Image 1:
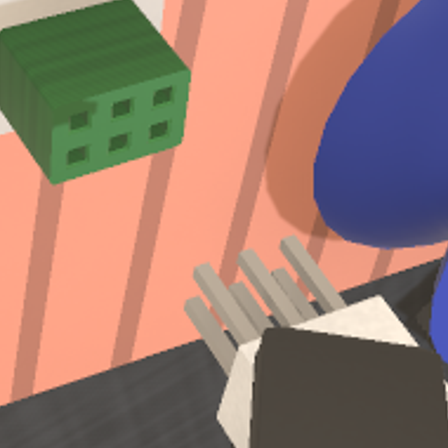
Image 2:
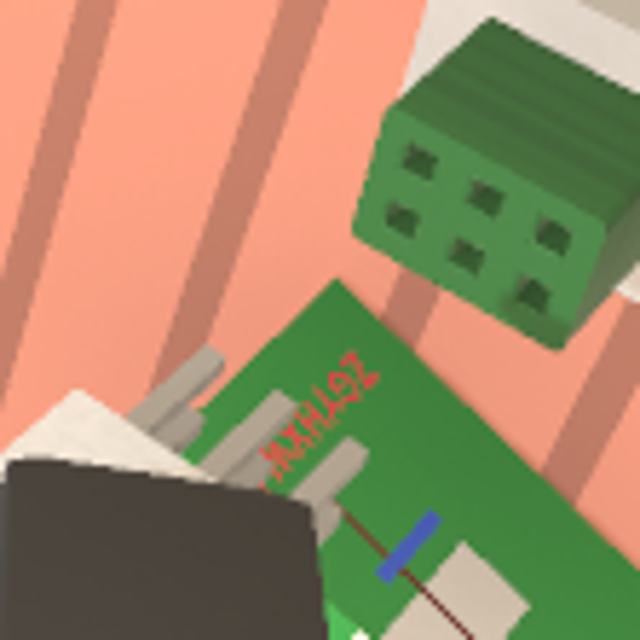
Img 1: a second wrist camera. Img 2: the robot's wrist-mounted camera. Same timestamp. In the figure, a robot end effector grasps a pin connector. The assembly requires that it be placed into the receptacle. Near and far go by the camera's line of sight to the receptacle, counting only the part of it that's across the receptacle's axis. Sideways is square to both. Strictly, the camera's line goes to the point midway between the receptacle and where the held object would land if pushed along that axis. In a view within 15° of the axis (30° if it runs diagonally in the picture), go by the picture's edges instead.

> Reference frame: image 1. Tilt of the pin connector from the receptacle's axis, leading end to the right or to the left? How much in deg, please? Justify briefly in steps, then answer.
Leading end at (239, 271)
10 mm back along its center line: (290, 345)
If it were straight, that would be at (292, 341)
The difference has a component of 3.4 px to the left
At about 10.35 px/mm, that's 3.4 / 10.35 = 0.3 mm
Its tail end leans asin(0.3 / 10) = 2° that way, so its leading end points to the right
Answer: Right, 2°
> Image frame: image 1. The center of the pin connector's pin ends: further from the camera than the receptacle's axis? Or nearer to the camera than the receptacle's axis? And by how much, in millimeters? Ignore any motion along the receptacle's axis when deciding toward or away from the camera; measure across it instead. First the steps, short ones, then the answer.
Image 1: leading end at (239, 271), receptacle at (121, 127)
Image 2: leading end at (271, 435), receptacle at (474, 230)
Let g be the gap along the axis, d the offset away from image 1's camera, and s the offset to the right in image 1
s ≈ 0.7 mm
In image 1 it looks 18.6 mm out along the axis: 0.78 g + 0.63 d = 18.6
In image 2 it looks 17.1 mm out along the axis: 0.67 g - 0.48 d + 0.57 s = 17.1
Solving: g = 24.4 mm, d = -0.7 mm
Answer: Nearer, 0.7 mm
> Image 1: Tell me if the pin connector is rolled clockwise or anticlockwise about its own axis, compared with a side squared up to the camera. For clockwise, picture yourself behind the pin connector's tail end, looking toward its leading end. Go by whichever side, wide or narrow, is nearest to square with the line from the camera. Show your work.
Across its leading end, its midline runs from (189, 288) to (287, 255)
Square to the camera, that would run from (191, 305) to (286, 238)
So it's rolled about 32° clockwise
Answer: Clockwise
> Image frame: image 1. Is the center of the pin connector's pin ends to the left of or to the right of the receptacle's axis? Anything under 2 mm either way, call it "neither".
neither
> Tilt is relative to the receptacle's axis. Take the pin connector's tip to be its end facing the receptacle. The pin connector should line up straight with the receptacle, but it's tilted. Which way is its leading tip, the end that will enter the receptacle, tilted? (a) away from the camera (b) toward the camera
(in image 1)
b
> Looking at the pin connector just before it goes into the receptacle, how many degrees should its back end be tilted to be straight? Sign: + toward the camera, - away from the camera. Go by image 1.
+3°
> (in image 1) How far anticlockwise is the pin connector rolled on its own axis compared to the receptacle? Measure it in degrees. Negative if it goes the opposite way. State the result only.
-3
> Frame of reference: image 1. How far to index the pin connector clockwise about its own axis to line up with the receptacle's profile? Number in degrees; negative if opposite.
-3
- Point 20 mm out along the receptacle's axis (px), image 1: (212, 248)
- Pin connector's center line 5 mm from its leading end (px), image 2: (228, 477)
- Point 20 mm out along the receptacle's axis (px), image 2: (318, 388)
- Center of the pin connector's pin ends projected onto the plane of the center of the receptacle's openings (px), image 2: (466, 238)
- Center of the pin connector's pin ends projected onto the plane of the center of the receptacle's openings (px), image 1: (124, 120)
